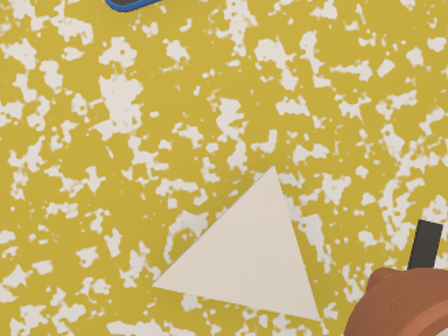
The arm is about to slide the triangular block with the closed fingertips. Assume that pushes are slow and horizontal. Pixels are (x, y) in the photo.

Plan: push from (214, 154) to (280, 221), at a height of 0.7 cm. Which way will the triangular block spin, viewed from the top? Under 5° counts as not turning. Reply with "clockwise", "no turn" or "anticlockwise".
clockwise
